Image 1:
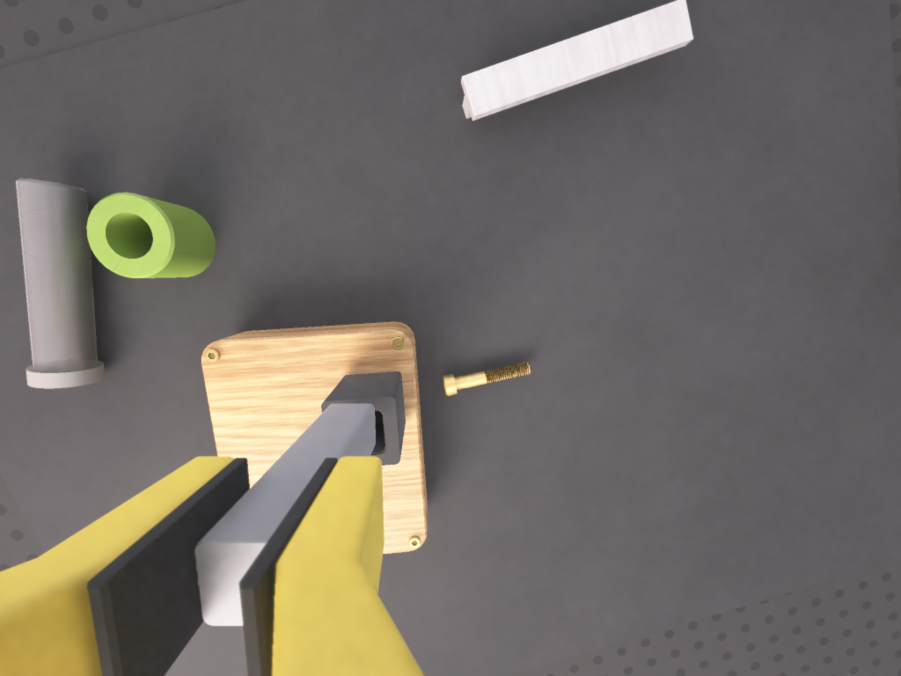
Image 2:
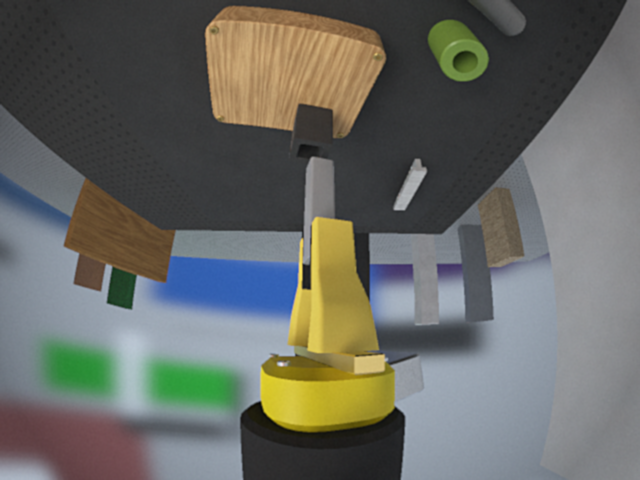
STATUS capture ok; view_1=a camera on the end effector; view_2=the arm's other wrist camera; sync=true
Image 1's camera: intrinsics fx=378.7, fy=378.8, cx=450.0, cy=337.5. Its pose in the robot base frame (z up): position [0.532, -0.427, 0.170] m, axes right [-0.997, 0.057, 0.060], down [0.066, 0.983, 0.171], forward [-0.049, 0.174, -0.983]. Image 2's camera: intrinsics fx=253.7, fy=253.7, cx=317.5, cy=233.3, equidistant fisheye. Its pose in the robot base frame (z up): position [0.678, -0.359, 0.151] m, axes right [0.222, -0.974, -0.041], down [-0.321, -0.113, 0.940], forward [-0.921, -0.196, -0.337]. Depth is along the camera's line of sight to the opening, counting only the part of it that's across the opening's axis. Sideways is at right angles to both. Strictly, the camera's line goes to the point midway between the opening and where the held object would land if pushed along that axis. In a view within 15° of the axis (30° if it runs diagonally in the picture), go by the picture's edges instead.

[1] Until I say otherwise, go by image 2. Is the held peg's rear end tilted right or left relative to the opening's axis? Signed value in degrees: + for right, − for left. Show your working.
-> Tip at (319, 165)
30 mm back along its center line: (319, 209)
If it were straight, that would be at (317, 210)
The difference has a component of 1.7 px right
At about 1.87 px/mm, that's 1.7 / 1.87 = 0.9 mm
Its rear end leans asin(0.9 / 30) = 2° that way, so its tip points left
Final answer: 2

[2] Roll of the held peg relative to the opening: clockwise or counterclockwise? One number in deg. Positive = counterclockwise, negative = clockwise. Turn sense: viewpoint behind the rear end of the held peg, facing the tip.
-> -3

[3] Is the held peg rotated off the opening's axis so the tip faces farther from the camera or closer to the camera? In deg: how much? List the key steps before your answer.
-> If it were straight, the held peg would be seen about 55° from end-on
It's seen about 52° from end-on
Its rear end leans 55 - 52 = 3° closer to the camera, so its tip points farther from the camera
Final answer: Farther, 3 degrees
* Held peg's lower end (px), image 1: (352, 425)
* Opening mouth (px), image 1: (361, 433)
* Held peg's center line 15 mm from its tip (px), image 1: (337, 447)
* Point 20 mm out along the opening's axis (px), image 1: (348, 464)
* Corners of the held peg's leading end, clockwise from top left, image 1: (328, 403), (374, 403), (376, 447), (330, 447)
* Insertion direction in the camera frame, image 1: [-0.06, -0.17, 0.98]
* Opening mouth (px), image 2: (309, 152)
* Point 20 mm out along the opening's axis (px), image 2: (307, 180)
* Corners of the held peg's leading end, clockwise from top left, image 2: (311, 156), (334, 160), (327, 173), (305, 169)
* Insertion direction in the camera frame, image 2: [0.04, -0.94, 0.34]
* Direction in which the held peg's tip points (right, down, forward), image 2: [0.01, -0.92, 0.39]
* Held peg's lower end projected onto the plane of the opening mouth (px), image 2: (320, 154)
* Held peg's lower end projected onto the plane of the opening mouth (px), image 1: (357, 414)
